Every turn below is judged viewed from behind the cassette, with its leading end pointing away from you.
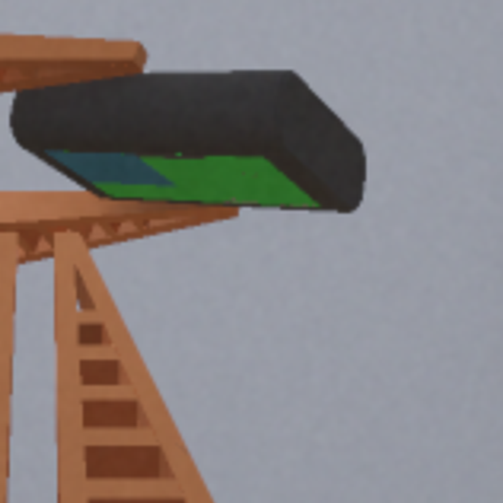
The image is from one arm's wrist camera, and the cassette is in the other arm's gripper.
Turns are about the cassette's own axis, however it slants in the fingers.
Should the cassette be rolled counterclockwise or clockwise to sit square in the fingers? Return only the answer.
counterclockwise
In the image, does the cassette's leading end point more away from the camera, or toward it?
toward
